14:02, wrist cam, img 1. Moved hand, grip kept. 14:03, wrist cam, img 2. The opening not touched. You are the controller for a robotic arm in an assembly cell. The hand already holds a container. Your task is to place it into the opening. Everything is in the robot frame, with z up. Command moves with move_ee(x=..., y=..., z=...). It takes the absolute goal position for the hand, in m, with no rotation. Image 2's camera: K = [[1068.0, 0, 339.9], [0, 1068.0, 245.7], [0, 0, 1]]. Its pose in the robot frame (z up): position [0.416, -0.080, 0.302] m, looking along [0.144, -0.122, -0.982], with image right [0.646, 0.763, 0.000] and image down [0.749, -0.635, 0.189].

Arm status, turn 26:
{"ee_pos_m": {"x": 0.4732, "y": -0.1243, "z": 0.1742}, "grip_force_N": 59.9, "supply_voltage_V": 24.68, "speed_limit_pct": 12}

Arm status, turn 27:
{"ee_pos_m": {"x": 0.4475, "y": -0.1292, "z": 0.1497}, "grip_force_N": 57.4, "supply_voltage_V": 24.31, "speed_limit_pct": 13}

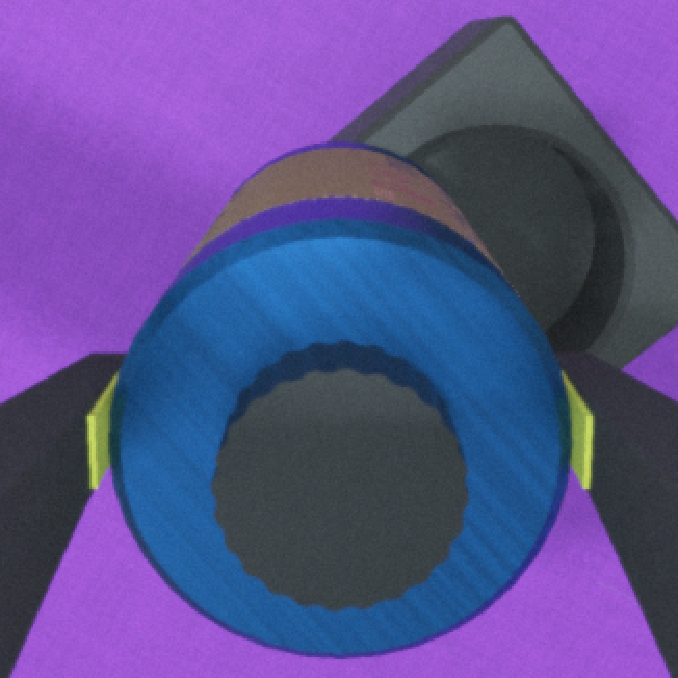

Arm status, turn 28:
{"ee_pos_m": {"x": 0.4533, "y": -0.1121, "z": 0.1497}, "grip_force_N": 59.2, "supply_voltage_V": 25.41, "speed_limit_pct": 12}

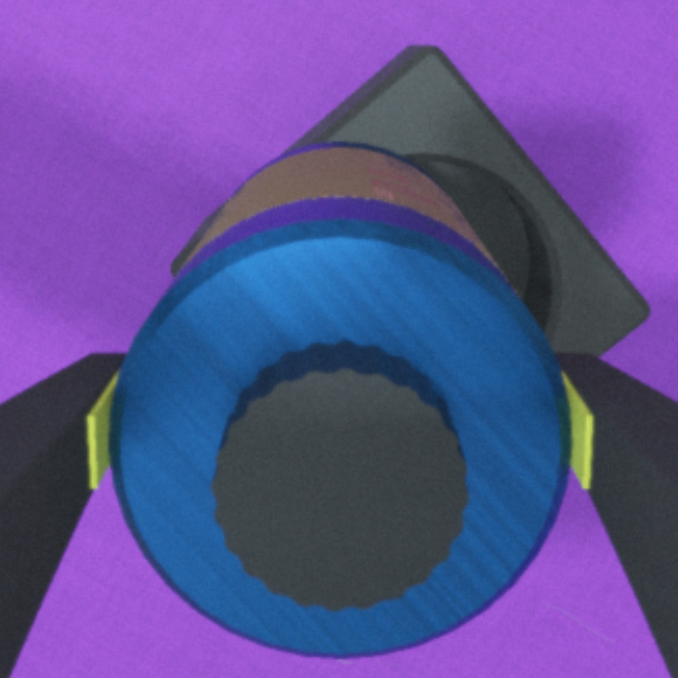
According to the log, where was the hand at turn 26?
{"x": 0.4732, "y": -0.1243, "z": 0.1742}
